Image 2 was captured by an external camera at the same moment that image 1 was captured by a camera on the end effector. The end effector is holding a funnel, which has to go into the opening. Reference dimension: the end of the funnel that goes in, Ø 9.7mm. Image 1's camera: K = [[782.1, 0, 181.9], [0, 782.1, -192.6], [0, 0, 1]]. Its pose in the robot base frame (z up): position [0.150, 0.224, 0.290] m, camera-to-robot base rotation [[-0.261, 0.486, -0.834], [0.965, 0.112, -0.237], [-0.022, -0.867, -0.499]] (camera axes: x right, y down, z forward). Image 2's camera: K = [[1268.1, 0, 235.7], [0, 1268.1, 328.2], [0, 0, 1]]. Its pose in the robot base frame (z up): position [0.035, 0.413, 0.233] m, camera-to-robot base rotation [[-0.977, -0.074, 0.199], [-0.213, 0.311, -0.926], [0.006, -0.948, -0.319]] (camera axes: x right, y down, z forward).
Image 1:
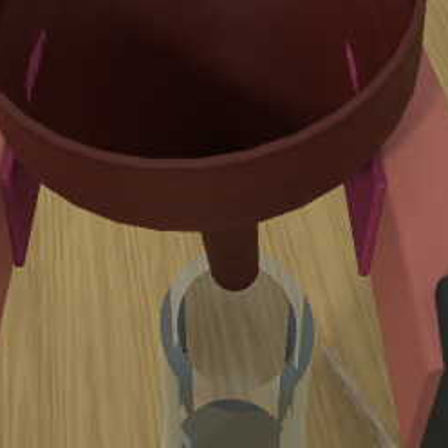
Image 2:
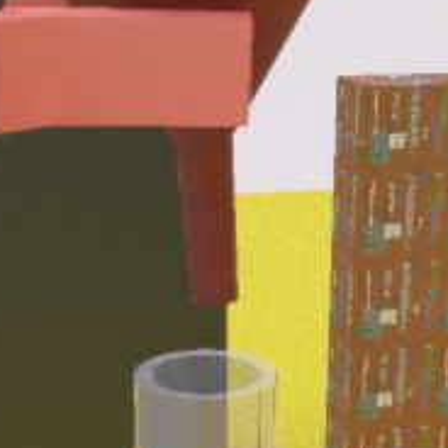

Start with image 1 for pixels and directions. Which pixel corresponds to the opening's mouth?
x=236, y=322
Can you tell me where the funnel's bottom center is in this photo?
x=234, y=264
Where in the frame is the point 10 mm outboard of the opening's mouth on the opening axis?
x=237, y=287
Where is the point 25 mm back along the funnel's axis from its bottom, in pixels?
x=221, y=174
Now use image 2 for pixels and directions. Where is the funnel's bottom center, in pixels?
x=216, y=300
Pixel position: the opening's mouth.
x=205, y=373
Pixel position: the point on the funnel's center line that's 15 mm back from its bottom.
x=209, y=213
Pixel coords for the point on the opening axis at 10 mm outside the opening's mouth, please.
x=205, y=319
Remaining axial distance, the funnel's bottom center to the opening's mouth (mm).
13.1 mm
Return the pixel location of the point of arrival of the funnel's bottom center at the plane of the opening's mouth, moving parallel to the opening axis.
x=215, y=372
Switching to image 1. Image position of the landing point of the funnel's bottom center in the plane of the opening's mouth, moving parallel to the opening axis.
x=233, y=310
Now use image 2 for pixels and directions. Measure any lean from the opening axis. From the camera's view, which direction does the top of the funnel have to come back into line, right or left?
Right
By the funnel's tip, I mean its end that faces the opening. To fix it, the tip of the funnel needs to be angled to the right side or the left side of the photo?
It needs to be angled to the left side.
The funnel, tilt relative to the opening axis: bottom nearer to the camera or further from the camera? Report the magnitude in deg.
5 degrees nearer
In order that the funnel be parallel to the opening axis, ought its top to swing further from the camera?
No
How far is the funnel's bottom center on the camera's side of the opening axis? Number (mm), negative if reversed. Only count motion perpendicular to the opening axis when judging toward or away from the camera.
-0.4
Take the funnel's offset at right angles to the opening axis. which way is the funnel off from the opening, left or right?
right
